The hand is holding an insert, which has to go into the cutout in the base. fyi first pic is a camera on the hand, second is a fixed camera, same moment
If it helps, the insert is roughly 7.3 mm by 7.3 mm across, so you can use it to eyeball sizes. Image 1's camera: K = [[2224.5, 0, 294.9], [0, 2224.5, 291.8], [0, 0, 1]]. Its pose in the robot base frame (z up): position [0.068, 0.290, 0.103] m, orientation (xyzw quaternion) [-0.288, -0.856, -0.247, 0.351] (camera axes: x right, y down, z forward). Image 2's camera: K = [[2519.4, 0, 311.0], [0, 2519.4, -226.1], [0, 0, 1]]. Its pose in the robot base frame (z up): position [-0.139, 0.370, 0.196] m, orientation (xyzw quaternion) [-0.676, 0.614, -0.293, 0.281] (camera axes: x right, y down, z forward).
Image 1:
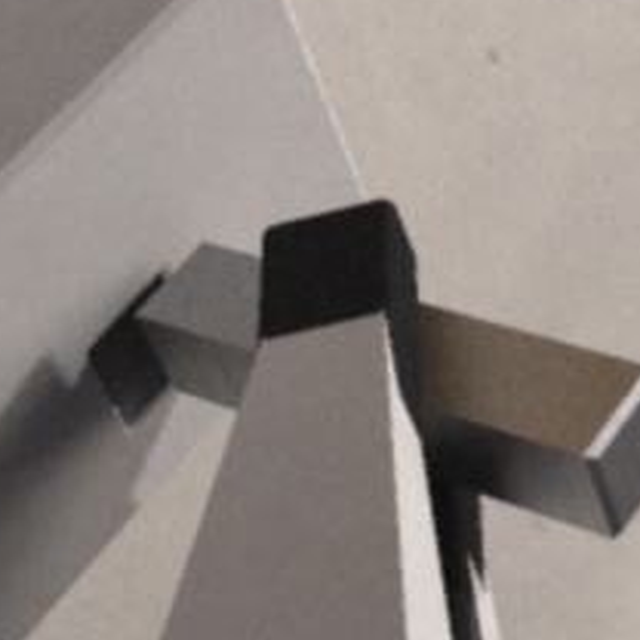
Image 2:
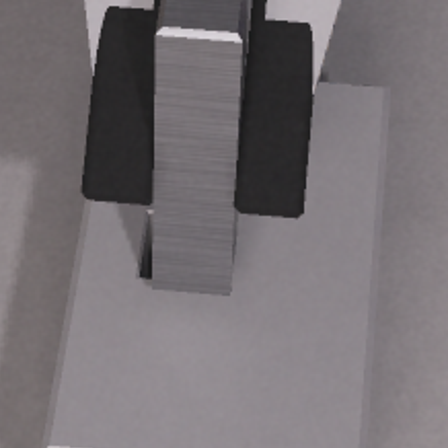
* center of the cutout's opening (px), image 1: (145, 354)
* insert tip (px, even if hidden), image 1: (183, 314)
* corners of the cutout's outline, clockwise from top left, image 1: (159, 276), (198, 355), (130, 430), (88, 353)
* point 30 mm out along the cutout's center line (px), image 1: (500, 475)
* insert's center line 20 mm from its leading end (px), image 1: (415, 386)
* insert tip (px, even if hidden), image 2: (194, 264)
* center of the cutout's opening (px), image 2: (183, 247)
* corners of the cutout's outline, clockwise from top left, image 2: (148, 211), (226, 219), (219, 283), (139, 275)
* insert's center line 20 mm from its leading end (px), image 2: (199, 127)
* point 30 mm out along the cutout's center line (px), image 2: (189, 35)
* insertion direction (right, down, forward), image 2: [-0.05, 0.74, 0.67]
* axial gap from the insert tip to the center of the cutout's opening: 2 mm
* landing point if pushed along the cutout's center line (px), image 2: (194, 274)
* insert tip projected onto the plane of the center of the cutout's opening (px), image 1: (165, 308)

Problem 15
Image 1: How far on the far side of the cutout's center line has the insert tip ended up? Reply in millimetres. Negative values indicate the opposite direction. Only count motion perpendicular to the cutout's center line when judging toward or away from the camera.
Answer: 1

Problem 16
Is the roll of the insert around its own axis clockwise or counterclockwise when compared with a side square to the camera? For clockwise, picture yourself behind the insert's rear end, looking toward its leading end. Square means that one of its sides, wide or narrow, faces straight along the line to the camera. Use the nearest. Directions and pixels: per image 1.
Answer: clockwise
